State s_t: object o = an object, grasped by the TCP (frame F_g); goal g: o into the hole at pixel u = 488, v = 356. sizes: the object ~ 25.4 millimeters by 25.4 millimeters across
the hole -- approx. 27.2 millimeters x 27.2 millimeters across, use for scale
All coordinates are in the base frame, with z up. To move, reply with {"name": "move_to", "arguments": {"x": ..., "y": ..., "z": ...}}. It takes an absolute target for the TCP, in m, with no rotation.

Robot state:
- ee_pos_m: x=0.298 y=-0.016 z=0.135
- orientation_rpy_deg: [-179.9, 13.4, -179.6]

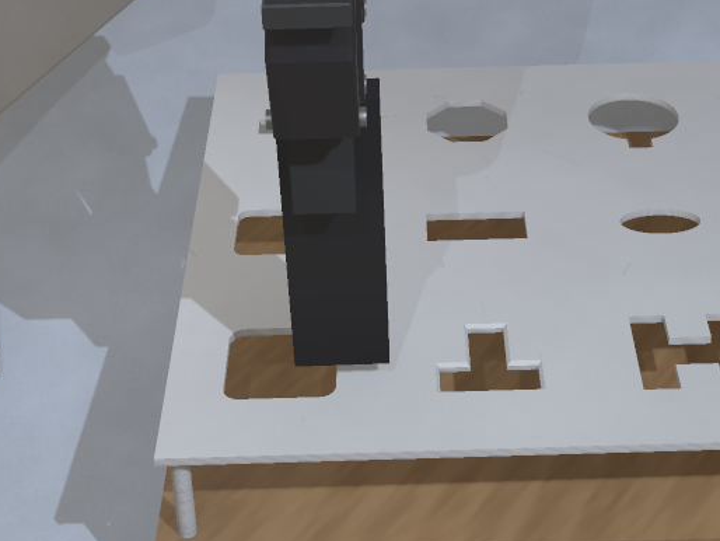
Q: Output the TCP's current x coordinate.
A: 0.298
